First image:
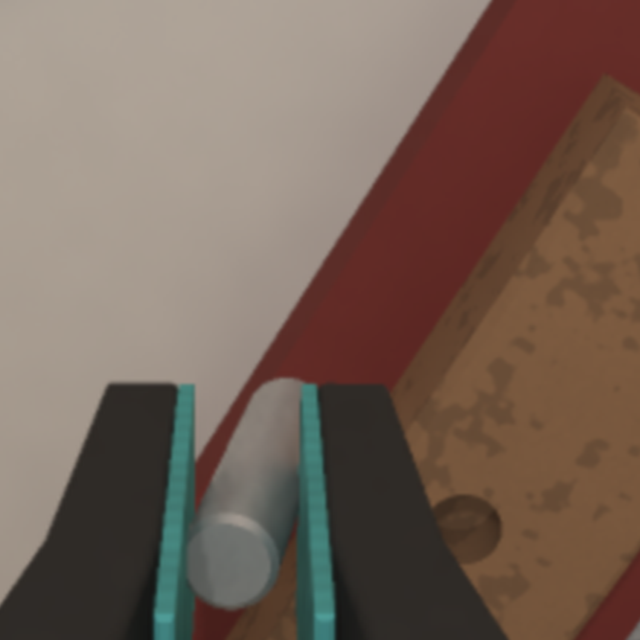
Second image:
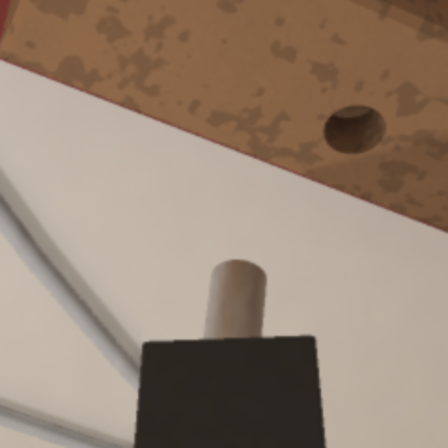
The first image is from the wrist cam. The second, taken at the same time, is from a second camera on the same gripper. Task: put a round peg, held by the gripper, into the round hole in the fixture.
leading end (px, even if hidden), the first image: [288, 415]
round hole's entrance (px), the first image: [463, 529]
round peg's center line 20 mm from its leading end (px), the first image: [257, 490]
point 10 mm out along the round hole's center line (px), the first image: [468, 578]
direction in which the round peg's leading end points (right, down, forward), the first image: [0.08, -0.21, 0.98]
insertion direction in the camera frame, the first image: [-0.01, -0.30, 0.95]
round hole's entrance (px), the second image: [354, 130]
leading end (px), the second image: [239, 274]
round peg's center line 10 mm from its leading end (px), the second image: [232, 334]
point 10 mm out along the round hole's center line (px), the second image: [360, 182]
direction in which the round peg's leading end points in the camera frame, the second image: [0.12, -0.79, 0.60]
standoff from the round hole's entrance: 0.0077 m
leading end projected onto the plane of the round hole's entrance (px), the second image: [239, 234]
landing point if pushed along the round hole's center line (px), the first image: [291, 383]

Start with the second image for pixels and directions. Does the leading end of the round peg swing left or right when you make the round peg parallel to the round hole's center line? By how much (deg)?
6° left

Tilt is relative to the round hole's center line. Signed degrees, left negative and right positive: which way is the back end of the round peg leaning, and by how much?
-6°

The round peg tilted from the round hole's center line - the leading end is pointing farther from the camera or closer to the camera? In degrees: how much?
5° closer

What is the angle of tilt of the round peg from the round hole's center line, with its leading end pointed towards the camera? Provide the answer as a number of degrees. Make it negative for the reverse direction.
5

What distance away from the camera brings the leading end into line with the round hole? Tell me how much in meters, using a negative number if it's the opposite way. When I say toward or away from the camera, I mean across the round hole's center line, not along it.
-0.0170

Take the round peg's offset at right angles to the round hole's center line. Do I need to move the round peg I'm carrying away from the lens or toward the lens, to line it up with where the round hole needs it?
I need to move it toward the lens.
